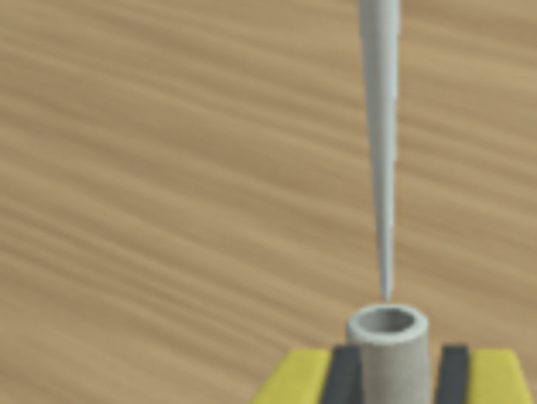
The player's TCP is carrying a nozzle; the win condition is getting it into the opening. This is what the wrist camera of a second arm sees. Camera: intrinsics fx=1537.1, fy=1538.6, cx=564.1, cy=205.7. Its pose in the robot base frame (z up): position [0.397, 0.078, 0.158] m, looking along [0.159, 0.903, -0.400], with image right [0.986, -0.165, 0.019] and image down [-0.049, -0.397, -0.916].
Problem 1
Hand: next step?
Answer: It's lined up and straight, so guide it straight in.

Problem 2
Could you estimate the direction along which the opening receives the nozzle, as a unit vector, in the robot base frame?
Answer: [0.00, 0.00, -1.00]

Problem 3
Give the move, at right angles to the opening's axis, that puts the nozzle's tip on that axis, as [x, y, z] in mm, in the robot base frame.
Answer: [0.0, 0.0, 0.0]

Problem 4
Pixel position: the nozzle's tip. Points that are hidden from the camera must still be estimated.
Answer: (385, 298)

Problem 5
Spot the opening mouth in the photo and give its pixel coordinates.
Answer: (386, 321)

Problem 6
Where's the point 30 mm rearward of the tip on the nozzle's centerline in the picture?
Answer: (378, 38)

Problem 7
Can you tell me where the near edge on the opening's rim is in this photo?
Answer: (387, 334)

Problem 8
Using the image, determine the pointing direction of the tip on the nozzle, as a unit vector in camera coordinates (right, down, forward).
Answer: [-0.02, 0.92, 0.40]

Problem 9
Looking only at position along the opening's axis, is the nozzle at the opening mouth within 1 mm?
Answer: no

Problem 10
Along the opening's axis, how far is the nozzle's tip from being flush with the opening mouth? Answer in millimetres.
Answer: 2.8 mm

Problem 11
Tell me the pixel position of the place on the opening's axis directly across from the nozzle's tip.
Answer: (386, 298)

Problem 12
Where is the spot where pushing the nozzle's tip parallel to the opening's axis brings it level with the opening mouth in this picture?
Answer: (386, 321)
